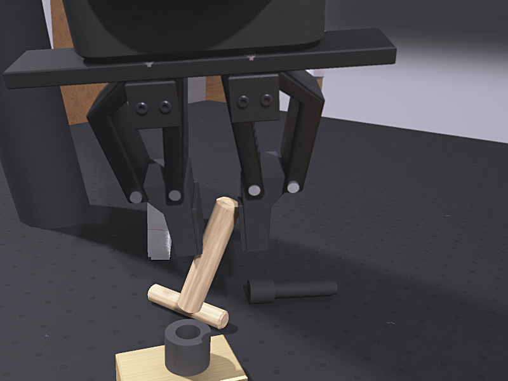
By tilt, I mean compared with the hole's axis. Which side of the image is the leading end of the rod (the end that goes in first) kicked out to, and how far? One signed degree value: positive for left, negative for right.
17°
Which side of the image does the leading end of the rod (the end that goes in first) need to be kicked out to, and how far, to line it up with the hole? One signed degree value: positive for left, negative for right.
-17°
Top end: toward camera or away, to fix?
away
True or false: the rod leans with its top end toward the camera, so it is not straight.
True
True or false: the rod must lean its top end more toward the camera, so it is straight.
False
